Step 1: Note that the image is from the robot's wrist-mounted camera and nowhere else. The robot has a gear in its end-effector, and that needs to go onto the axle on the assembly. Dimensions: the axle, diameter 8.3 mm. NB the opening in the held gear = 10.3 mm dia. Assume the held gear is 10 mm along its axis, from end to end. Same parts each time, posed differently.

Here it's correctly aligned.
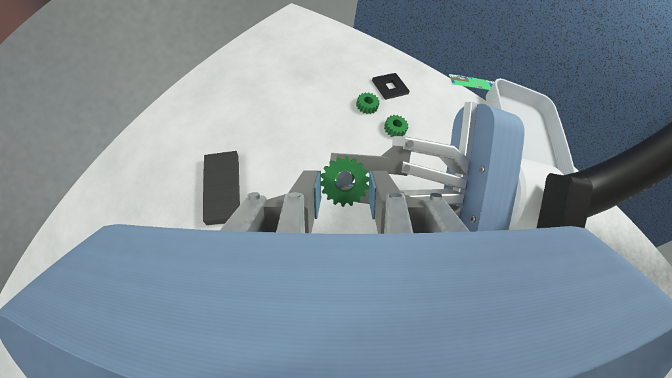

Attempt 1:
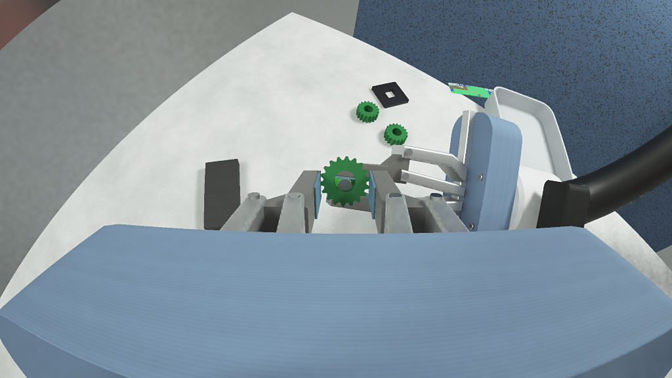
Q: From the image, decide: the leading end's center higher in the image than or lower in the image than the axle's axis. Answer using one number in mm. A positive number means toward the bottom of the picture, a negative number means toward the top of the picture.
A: -4.2
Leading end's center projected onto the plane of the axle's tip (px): (344, 179)

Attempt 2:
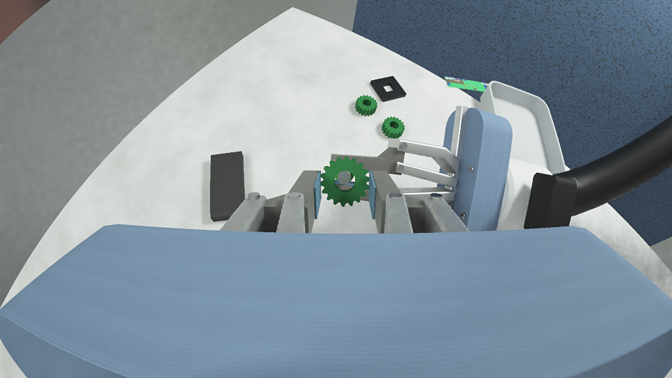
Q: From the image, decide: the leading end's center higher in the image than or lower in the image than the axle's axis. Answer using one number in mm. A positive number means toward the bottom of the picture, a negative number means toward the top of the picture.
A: -0.9
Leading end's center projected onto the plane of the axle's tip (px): (344, 176)

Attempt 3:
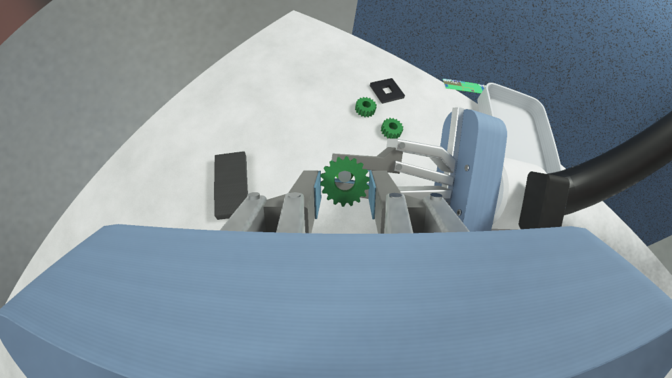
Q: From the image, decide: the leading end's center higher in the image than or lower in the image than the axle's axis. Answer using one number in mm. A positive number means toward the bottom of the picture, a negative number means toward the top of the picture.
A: -0.3
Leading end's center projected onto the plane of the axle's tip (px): (344, 175)

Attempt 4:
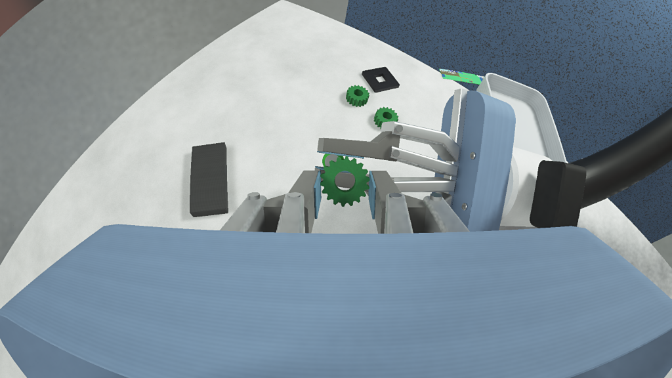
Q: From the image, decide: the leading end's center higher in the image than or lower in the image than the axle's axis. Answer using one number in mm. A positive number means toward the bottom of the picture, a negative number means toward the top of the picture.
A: +9.1
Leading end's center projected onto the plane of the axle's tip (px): (344, 179)

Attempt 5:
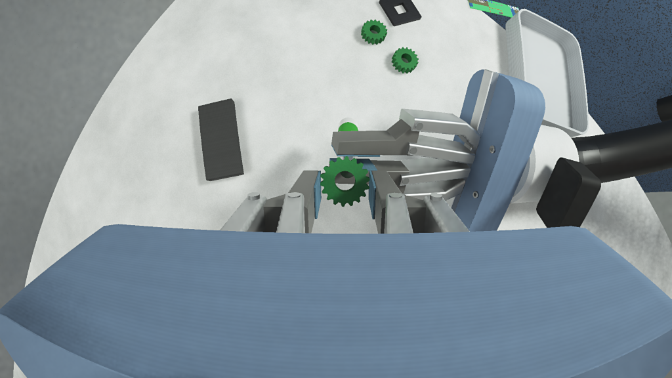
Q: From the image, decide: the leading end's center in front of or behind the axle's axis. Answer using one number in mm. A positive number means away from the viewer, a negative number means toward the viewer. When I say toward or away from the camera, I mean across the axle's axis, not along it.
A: +2.6
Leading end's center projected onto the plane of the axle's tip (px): (345, 175)

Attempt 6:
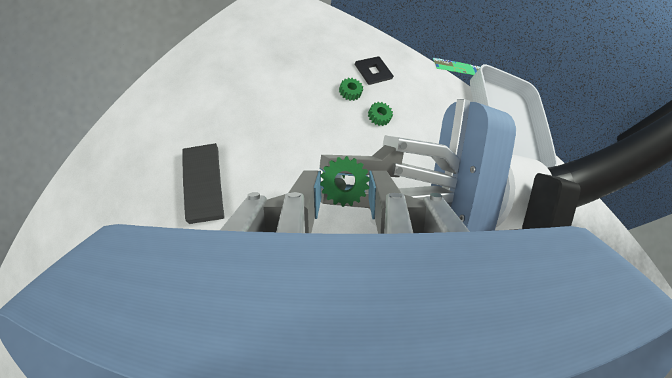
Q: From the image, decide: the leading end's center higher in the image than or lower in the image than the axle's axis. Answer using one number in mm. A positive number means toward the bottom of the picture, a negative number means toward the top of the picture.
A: -3.5
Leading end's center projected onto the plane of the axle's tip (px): (344, 178)

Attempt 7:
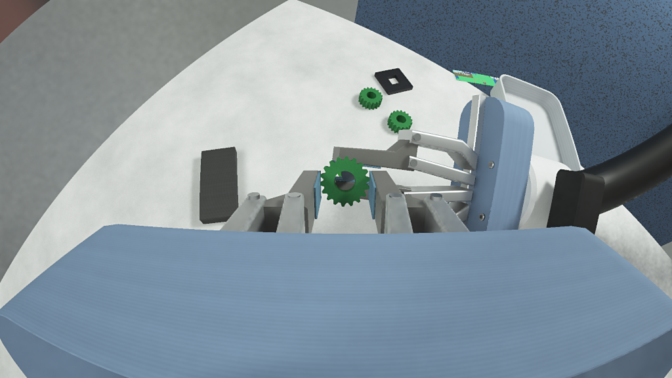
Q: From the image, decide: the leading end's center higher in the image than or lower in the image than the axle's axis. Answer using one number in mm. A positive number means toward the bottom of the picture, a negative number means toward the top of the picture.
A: +3.5
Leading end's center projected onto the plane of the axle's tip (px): (344, 180)
